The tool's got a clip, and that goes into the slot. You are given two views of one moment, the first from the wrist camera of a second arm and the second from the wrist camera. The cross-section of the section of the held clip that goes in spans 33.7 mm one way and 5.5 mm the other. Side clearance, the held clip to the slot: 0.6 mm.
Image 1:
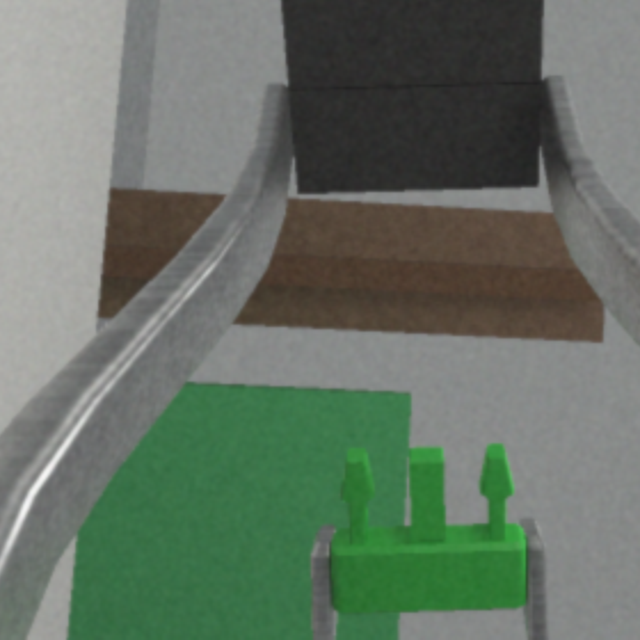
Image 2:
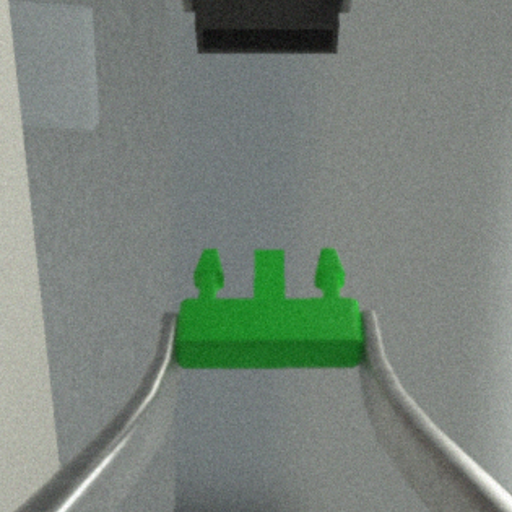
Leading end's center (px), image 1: (426, 452)
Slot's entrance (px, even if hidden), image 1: (417, 175)
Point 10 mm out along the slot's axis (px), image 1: (419, 227)
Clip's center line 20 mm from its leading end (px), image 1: (428, 548)
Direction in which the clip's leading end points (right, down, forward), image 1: [-0.02, -0.99, -0.15]
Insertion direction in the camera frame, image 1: [-0.02, -0.91, -0.42]
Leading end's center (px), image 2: (269, 257)
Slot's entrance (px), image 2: (267, 39)
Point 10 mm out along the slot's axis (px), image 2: (267, 65)
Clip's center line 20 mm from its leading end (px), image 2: (269, 318)
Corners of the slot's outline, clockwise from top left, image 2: (200, 28), (333, 29), (331, 49), (202, 48)
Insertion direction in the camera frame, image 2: [-0.03, -0.87, 0.50]
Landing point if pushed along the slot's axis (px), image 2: (267, 56)
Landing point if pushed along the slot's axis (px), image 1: (417, 156)
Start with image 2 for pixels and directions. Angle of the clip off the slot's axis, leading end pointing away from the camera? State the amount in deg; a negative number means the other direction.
16
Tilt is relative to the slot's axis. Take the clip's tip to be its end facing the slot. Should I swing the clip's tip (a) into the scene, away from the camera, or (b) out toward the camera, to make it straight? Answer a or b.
b
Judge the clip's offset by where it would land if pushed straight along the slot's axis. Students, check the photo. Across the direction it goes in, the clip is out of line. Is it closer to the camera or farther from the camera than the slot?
Farther
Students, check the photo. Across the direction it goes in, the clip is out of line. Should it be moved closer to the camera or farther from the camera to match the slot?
Closer
